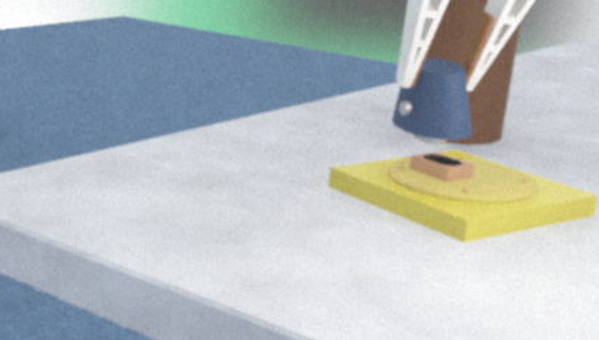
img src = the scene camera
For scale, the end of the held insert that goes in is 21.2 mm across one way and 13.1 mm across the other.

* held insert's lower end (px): (430, 138)
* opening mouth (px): (442, 159)
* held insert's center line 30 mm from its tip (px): (433, 82)
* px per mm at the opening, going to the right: 1.8
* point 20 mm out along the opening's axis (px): (447, 125)
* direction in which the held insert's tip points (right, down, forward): [0.04, 0.92, 0.38]
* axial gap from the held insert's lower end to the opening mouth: 22 mm
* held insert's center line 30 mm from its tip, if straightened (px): (437, 81)
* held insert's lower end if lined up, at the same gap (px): (447, 121)
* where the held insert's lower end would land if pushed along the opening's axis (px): (424, 179)

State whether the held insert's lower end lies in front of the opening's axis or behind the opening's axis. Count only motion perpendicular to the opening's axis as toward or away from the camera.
in front

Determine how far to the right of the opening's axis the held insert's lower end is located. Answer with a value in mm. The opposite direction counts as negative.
-8

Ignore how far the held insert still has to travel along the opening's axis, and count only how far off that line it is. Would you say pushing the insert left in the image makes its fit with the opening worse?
Yes

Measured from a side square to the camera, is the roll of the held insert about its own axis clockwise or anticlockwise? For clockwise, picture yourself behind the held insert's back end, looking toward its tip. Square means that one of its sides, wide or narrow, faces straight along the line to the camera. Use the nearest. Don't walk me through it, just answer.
anticlockwise

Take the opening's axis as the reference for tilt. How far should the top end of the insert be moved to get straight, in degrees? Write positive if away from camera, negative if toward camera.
+4°

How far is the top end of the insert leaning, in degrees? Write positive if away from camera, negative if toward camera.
-4°

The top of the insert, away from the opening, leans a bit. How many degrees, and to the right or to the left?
4° to the left

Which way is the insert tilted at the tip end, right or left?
Right

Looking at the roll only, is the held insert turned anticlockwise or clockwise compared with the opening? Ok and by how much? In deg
clockwise, 12°
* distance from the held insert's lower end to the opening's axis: 47 mm
